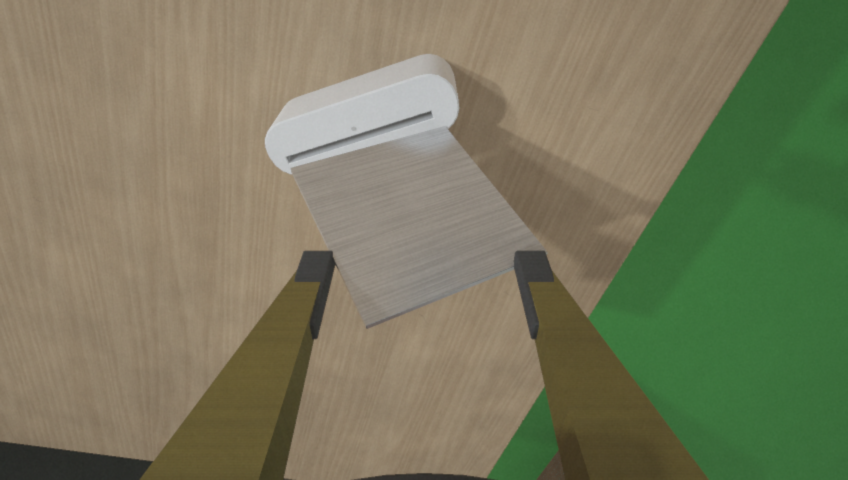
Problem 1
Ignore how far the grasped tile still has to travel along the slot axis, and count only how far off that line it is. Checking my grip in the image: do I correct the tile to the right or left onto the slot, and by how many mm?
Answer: Left, 6.7 mm
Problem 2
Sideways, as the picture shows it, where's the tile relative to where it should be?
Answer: Too far right
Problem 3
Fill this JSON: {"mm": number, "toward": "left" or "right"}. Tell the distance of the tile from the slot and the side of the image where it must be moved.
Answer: {"mm": 6.7, "toward": "left"}
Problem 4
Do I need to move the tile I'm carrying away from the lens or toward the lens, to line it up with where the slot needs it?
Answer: I need to move it away from the lens.
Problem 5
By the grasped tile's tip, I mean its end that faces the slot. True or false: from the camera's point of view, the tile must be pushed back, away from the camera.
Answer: True
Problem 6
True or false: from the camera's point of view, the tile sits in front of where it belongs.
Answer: True
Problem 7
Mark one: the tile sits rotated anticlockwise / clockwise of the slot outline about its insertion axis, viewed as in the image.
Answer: clockwise
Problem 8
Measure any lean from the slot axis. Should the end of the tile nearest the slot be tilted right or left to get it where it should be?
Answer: right
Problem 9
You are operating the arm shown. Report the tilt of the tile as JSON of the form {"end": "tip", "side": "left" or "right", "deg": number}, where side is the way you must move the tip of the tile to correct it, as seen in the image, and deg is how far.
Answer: {"end": "tip", "side": "right", "deg": 31}
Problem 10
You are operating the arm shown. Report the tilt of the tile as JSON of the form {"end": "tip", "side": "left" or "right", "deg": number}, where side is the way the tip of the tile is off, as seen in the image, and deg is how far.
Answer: {"end": "tip", "side": "left", "deg": 31}
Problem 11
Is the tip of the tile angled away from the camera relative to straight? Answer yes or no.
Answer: no
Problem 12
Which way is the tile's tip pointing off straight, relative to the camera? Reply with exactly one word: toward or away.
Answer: toward
